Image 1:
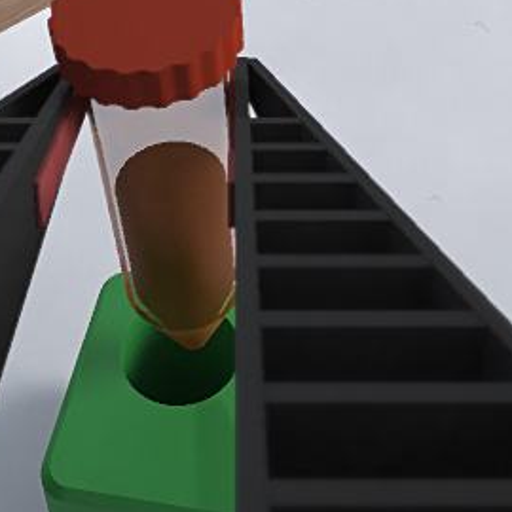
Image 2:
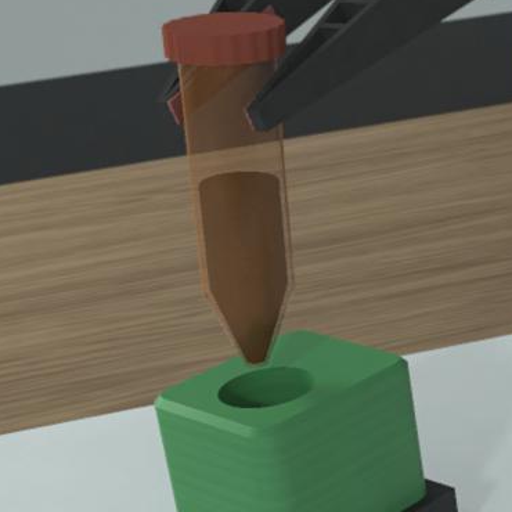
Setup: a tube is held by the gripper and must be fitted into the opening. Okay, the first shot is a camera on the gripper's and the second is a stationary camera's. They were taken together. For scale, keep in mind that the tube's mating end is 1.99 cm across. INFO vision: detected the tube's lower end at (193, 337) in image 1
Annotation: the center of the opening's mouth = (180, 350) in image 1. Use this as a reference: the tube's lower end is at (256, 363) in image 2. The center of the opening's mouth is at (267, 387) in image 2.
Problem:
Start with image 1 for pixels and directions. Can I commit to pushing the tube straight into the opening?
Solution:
Not yet. Tilt the tube's upper end 3 deg to the right and 3 deg away from the viewer, pivoting on its bottom. Move the tube 3 mm to the left and 1 mm away from the viewer. Then guide it straight in.
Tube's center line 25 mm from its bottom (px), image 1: (181, 251)
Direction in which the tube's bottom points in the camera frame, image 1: [0.05, 0.77, 0.64]
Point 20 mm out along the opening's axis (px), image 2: (252, 304)
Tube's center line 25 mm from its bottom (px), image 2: (246, 257)
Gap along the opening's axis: 5 mm
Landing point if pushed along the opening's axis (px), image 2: (260, 384)
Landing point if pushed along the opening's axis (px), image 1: (194, 354)

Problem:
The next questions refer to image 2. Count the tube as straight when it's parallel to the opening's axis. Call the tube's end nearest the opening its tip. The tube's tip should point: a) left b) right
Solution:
b
